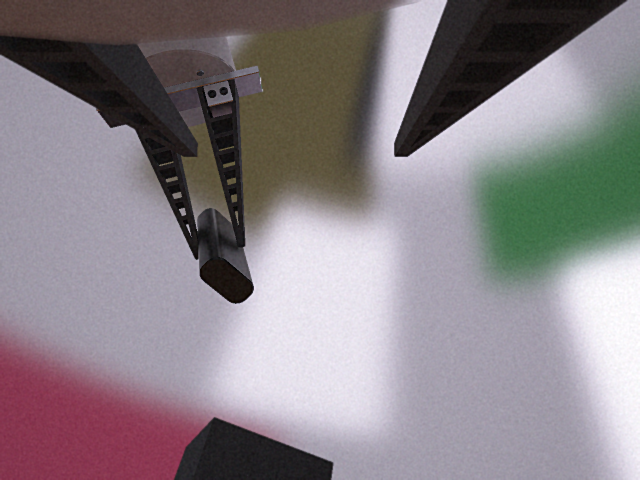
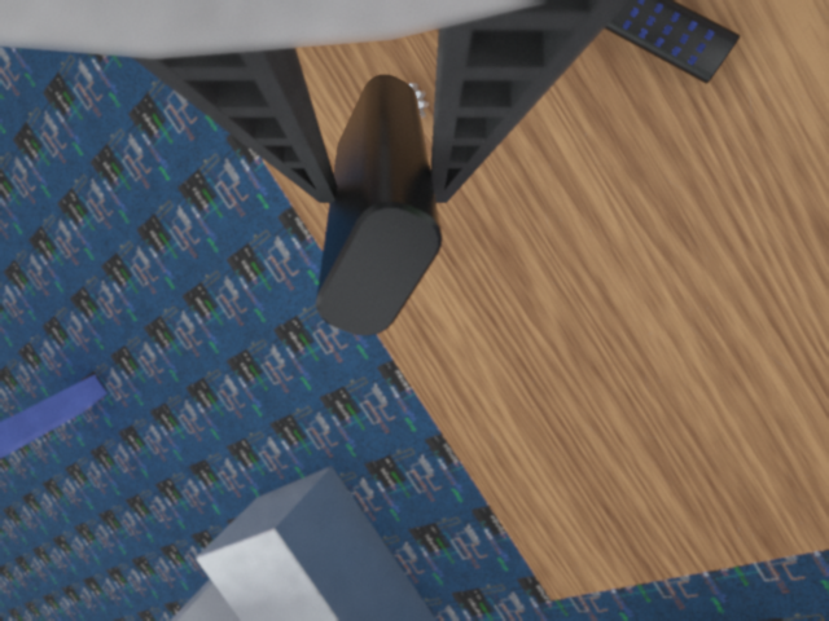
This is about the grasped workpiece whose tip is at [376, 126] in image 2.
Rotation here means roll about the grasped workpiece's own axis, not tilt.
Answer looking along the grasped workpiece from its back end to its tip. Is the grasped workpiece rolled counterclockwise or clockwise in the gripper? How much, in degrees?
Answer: Clockwise, 28°
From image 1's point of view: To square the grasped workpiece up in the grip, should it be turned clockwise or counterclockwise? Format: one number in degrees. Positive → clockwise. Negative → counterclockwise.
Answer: 28
